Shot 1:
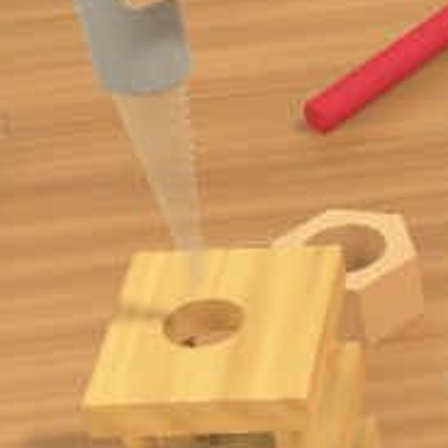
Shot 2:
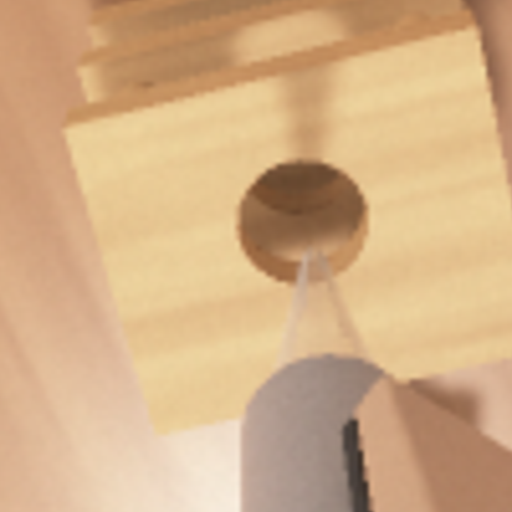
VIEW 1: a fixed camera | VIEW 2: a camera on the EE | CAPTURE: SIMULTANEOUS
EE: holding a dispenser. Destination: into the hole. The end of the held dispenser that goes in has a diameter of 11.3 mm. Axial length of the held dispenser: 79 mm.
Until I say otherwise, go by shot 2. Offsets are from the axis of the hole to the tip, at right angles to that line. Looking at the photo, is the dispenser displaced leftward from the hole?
No

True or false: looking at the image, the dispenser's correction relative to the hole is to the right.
False

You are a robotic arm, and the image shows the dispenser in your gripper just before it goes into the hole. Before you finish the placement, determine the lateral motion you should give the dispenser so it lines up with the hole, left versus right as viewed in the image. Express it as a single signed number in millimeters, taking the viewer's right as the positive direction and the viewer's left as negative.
-0.8 mm

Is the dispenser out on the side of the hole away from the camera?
Yes
